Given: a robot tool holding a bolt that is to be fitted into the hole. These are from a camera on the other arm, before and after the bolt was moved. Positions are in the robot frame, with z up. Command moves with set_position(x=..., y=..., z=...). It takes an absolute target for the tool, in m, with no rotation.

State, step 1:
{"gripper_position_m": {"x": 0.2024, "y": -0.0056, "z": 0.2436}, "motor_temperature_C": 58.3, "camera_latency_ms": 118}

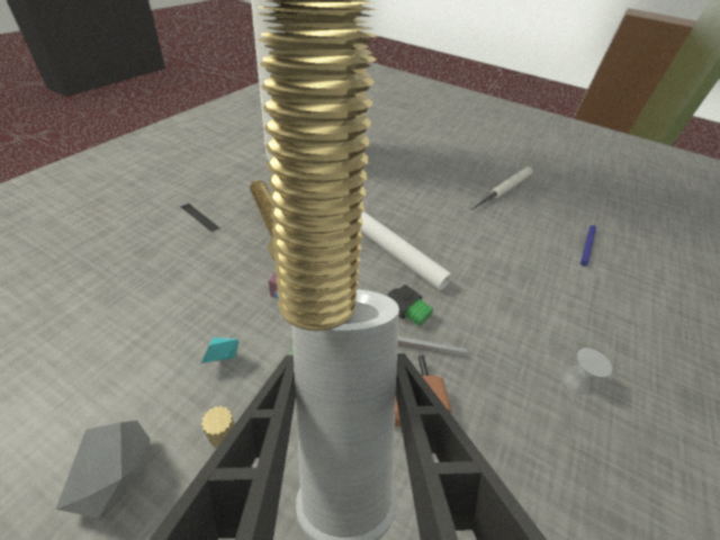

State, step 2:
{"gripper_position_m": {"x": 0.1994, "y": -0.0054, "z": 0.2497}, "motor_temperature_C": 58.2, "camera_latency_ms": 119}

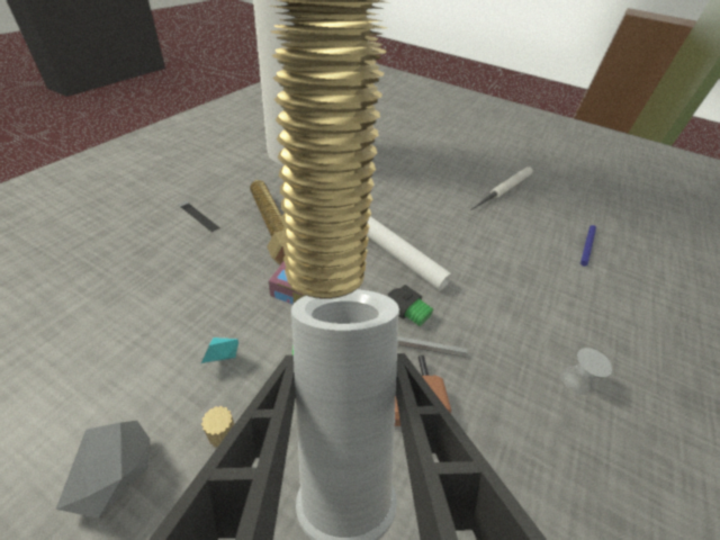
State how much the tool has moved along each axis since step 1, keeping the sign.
{"x": -0.0030, "y": 0.0002, "z": 0.0061}

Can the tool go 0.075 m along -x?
set_position(x=0.1244, y=-0.0054, z=0.2497)
